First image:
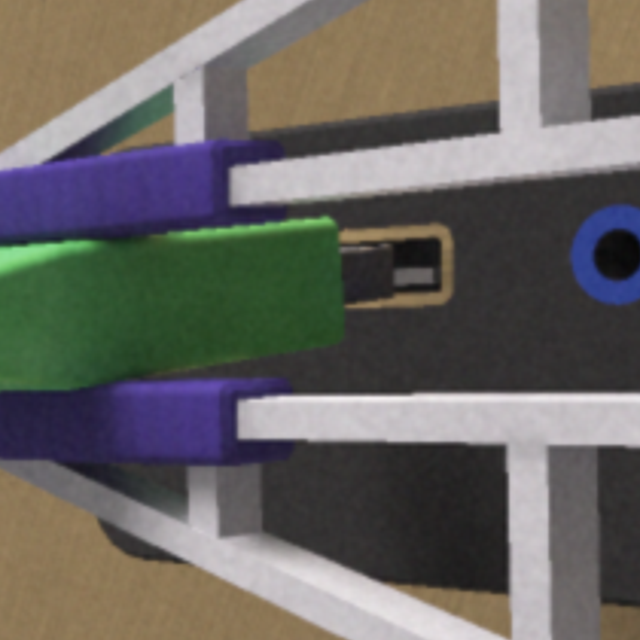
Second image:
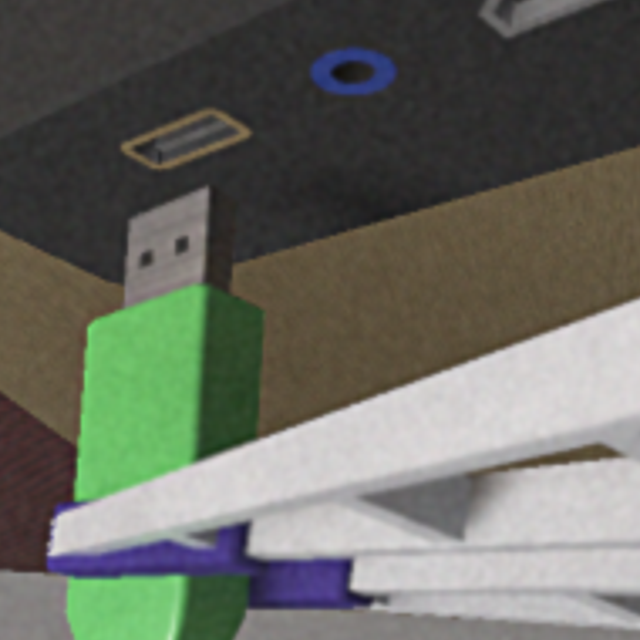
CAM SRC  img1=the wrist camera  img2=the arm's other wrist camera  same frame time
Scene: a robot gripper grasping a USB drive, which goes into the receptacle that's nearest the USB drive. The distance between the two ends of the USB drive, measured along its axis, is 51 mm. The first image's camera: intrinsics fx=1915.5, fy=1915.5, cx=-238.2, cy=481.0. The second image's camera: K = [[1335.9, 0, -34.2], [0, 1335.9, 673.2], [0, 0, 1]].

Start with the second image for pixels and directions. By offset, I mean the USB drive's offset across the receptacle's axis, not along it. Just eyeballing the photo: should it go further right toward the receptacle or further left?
It should go further left.
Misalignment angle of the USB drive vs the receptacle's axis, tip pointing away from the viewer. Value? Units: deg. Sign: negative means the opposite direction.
0
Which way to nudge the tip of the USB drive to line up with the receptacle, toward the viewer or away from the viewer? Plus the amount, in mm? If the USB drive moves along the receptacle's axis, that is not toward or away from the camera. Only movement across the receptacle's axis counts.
0 mm
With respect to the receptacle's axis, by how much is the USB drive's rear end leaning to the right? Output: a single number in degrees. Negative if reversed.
3
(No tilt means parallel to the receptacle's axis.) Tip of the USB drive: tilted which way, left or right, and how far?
3° to the left
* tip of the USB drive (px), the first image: (333, 275)
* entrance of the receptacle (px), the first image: (380, 267)
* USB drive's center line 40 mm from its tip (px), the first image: (23, 315)
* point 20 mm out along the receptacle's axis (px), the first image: (236, 276)
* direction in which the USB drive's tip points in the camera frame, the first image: [0.76, -0.14, 0.64]
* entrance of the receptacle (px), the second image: (184, 140)
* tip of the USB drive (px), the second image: (182, 208)
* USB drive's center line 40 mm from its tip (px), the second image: (156, 570)
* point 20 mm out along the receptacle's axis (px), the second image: (160, 316)
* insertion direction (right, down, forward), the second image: [0.14, -0.99, 0.09]
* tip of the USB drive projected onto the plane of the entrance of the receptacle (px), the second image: (191, 140)
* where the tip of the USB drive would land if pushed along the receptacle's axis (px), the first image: (386, 272)
